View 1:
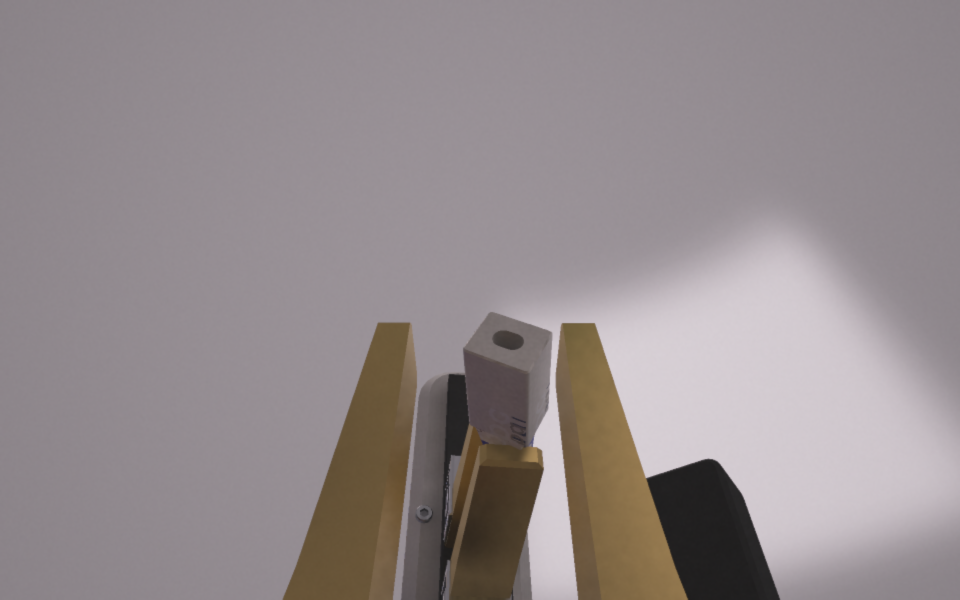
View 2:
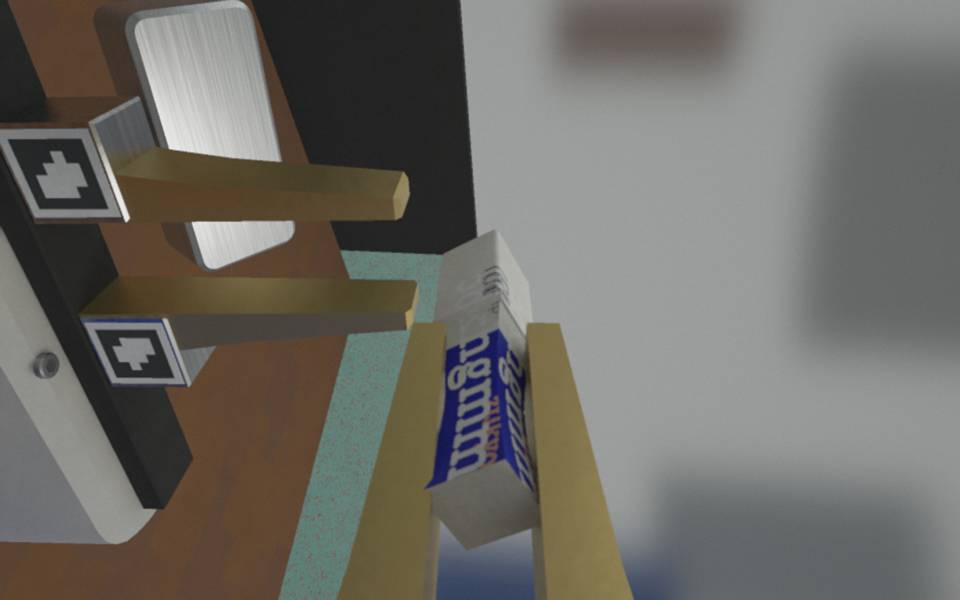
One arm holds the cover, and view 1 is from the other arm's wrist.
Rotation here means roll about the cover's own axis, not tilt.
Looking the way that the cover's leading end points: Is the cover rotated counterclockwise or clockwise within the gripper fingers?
Counterclockwise
